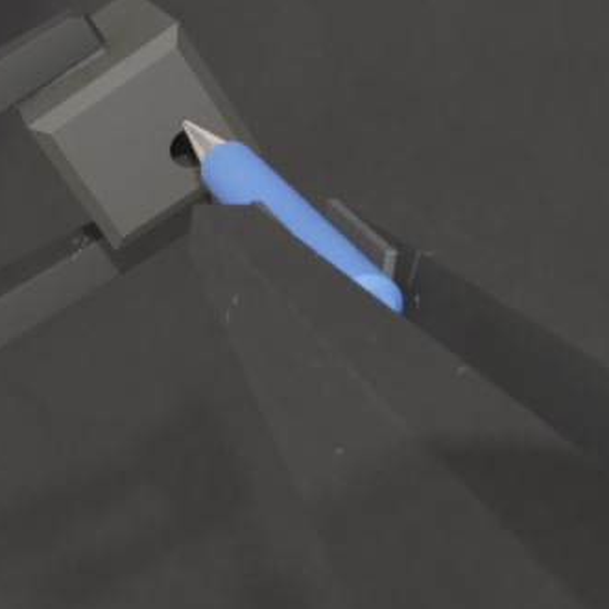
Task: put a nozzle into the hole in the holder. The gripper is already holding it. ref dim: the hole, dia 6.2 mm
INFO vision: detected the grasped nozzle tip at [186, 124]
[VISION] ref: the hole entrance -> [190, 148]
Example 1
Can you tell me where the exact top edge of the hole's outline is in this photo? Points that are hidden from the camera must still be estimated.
[192, 128]
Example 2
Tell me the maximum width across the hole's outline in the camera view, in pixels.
42 px
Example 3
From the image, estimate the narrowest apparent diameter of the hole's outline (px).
38 px
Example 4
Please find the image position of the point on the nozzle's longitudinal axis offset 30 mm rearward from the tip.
[245, 185]
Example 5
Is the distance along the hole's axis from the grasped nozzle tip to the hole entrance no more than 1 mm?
Yes
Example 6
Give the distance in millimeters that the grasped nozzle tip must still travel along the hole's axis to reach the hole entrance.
0.2 mm
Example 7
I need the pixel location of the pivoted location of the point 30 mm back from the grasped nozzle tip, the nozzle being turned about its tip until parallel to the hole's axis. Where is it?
[242, 182]
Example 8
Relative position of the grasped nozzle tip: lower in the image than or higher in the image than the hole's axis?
Higher
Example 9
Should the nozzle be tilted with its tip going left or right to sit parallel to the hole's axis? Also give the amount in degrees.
Right, 1 deg
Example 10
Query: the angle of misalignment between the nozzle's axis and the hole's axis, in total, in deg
1 deg
